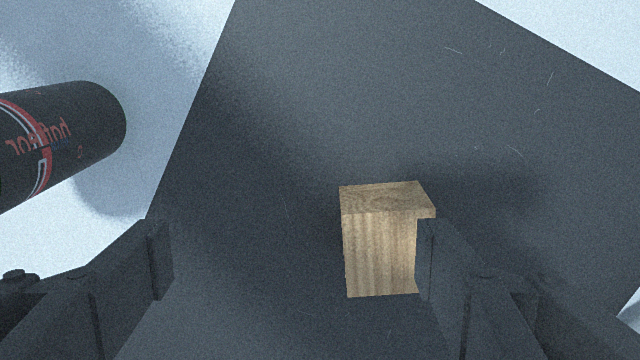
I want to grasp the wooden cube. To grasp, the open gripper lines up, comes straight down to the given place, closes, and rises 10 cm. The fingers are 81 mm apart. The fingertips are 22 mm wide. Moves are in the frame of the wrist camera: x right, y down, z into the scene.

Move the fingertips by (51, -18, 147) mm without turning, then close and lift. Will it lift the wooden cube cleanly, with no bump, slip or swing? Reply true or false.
true

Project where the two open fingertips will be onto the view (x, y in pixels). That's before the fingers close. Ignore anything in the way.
(323, 187) and (448, 186)

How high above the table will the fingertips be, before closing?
21 mm

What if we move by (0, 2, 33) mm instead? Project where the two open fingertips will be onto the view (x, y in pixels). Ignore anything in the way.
(197, 241) and (398, 241)

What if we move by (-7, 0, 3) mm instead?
(154, 248) and (394, 247)
